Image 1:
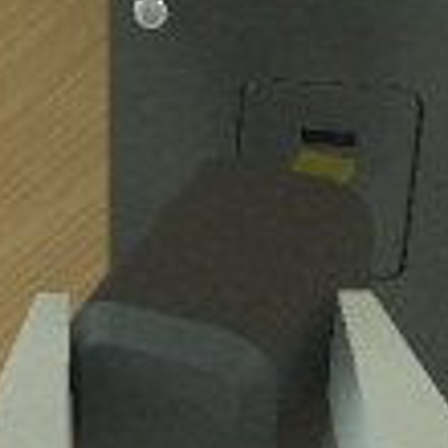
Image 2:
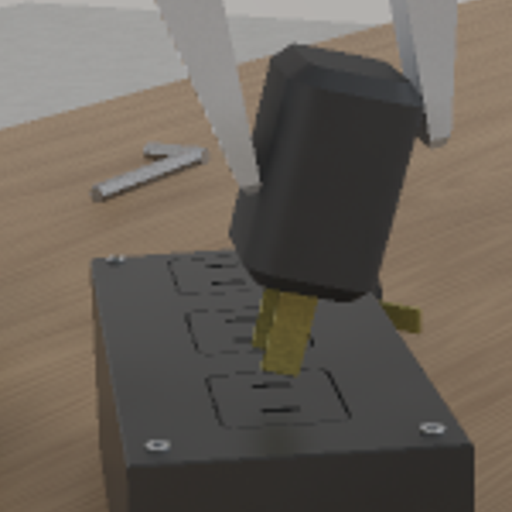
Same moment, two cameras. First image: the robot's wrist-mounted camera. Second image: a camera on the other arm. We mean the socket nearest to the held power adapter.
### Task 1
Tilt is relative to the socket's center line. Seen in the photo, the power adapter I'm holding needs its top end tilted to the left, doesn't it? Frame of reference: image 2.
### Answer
Yes

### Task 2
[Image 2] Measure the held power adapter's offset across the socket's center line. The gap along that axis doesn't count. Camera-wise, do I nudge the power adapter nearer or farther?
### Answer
farther

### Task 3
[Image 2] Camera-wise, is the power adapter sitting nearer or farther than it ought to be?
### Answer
nearer
